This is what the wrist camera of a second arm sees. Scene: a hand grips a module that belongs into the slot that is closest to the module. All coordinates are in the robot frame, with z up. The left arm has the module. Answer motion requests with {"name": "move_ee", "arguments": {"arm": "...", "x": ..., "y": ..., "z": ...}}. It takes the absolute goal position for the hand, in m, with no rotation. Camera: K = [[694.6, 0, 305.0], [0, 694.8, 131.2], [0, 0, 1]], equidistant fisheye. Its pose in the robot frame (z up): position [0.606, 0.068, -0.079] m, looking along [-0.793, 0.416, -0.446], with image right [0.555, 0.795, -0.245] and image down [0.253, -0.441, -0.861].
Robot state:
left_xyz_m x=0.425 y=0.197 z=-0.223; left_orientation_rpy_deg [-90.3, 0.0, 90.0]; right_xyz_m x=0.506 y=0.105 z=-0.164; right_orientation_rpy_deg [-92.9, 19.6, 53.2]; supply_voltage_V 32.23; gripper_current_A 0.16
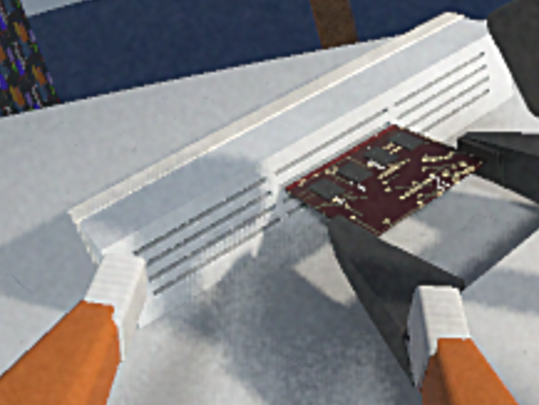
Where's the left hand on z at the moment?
-0.223 m
